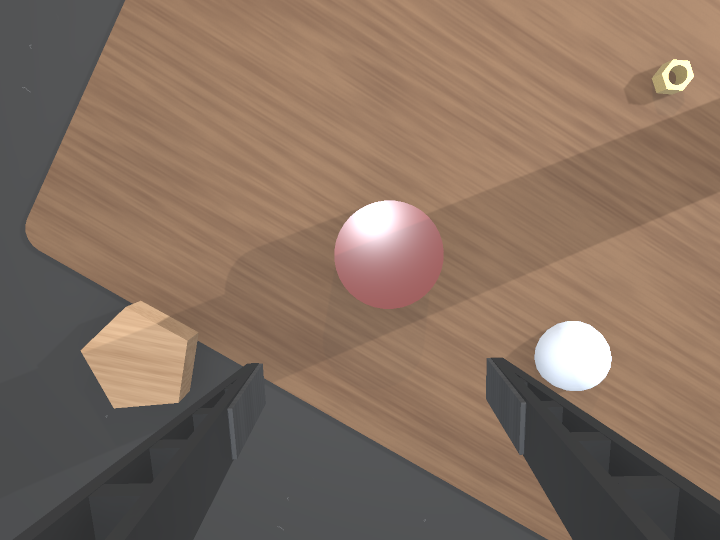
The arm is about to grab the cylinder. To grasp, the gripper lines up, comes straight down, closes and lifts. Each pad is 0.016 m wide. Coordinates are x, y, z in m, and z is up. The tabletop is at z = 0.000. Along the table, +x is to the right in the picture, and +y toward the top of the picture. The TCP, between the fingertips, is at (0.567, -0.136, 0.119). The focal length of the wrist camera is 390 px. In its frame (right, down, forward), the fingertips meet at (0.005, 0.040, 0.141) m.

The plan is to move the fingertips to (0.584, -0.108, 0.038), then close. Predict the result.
The fingers miss it, and close on air.

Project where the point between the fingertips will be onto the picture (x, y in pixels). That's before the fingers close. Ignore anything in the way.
(403, 269)

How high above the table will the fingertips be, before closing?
0.038 m
